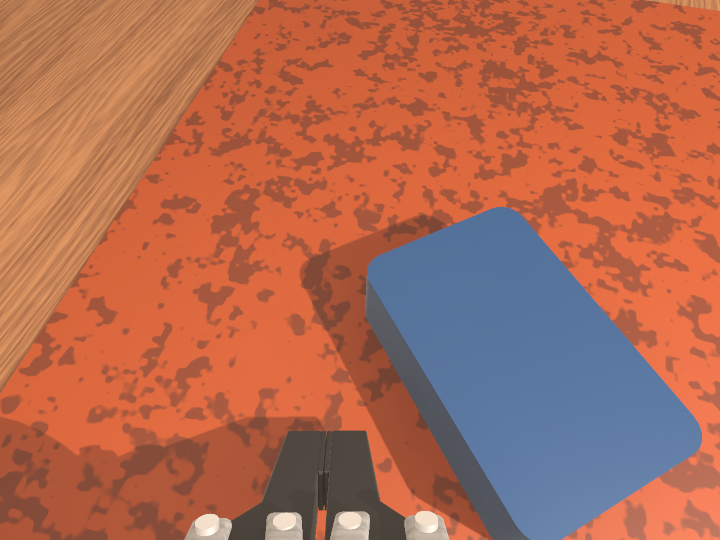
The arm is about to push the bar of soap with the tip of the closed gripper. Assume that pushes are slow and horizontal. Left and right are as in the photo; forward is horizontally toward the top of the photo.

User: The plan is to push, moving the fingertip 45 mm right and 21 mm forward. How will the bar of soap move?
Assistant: It slides along with almost no turn.
